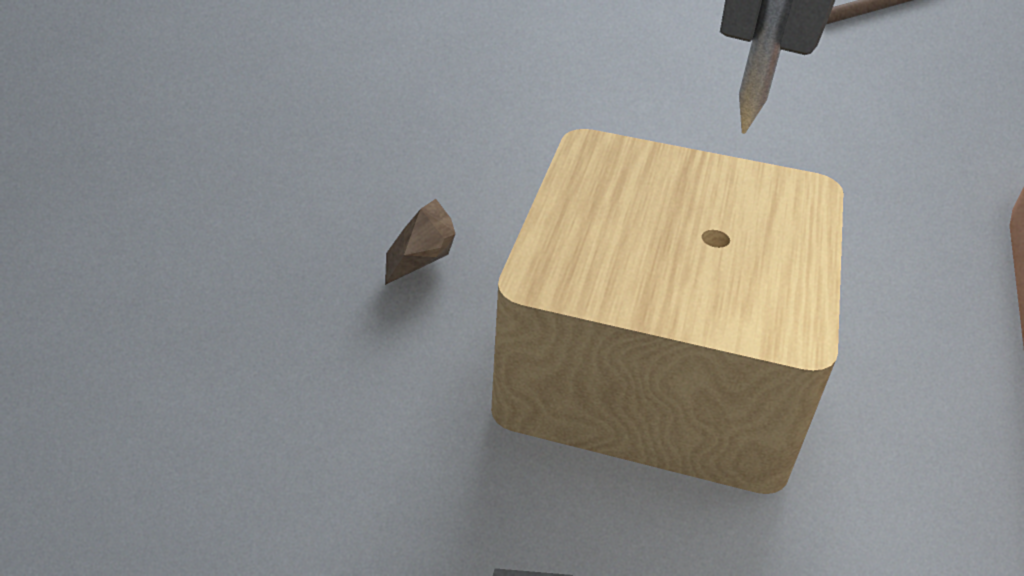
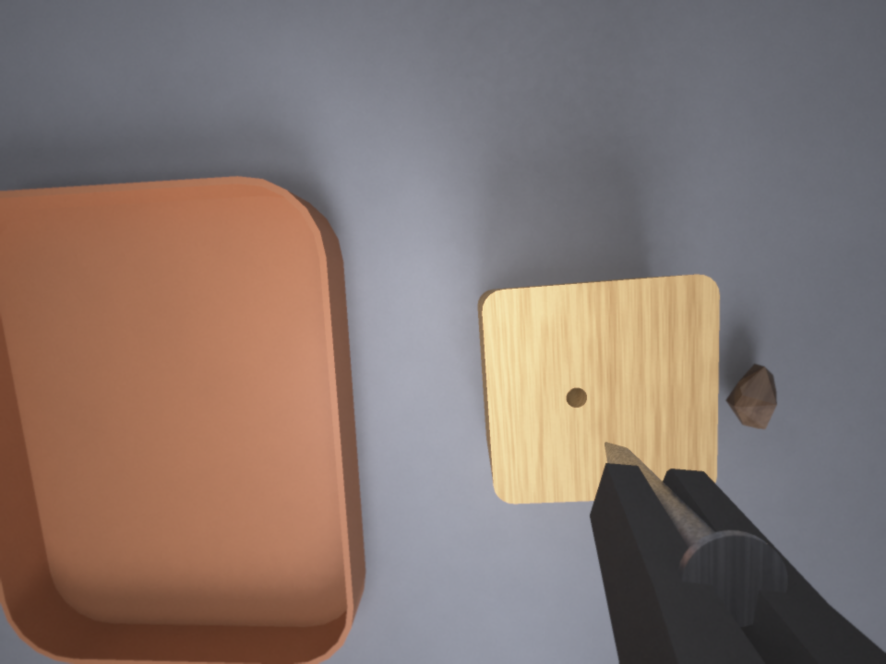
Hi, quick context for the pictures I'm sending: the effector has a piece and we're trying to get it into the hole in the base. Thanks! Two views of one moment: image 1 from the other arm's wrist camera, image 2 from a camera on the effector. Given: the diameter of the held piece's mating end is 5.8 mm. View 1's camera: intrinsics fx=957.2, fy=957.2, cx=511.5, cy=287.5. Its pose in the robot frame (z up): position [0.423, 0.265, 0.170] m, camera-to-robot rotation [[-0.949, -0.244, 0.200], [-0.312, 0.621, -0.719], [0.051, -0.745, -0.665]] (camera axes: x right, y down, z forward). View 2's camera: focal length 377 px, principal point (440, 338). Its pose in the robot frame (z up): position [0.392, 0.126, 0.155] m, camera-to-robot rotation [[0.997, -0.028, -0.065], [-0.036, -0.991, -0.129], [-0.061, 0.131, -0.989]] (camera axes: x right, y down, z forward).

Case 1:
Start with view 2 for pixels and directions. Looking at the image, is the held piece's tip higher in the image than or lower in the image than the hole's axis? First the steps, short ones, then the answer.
Tip at (606, 443), hole at (576, 397)
Gap along the axis ≈ 25.3 mm
Pushed straight in, it lands at (575, 410)
Its miss has a component of 12.5 px toward the bottom of the picture
Scale that way ≈ 3.13 px/mm
Offset = 12.5 / 3.13 = 4.0 mm
Answer: lower

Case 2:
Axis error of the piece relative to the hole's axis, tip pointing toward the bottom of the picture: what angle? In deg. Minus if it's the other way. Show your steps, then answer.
Tip at (606, 443)
30 mm back along its center line: (672, 514)
If it were straight, that would be at (674, 517)
The difference has a component of 2.8 px toward the top of the picture
At about 5.65 px/mm, that's 2.8 / 5.65 = 0.5 mm
Its back end leans asin(0.5 / 30) = 1° that way, so its tip points toward the bottom of the picture
Answer: 1

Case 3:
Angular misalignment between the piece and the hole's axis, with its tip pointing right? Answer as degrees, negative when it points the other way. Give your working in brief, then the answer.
Tip at (606, 443)
30 mm back along its center line: (672, 514)
If it were straight, that would be at (674, 517)
The difference has a component of 2.1 px left
At about 6.28 px/mm, that's 2.1 / 6.28 = 0.3 mm
Its back end leans asin(0.3 / 30) = 1° that way, so its tip points right
Answer: 1
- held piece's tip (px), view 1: (743, 132)
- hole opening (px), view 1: (715, 238)
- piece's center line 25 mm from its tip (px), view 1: (772, 21)
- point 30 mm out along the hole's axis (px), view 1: (744, 122)
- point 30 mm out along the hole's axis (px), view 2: (615, 435)
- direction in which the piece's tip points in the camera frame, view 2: [0.07, -0.12, 0.99]
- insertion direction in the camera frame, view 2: [0.06, -0.13, 0.99]
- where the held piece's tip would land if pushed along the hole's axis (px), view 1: (719, 228)

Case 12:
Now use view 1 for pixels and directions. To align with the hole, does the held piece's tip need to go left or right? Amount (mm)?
left, 0.3 mm
